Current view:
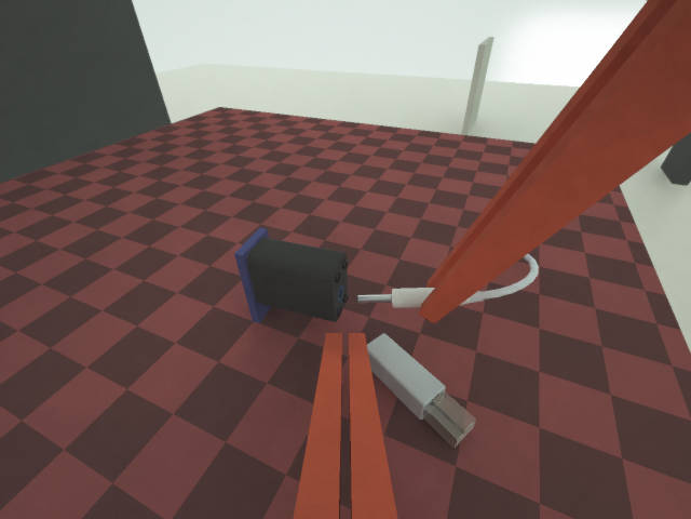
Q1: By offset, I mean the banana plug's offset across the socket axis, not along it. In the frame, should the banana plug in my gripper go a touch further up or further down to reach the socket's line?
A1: up

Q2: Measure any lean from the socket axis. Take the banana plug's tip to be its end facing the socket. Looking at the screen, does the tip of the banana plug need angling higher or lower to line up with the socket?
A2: Higher

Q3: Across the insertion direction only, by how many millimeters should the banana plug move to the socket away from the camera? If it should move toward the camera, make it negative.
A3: -11.6 mm

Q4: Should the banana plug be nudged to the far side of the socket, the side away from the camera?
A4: No
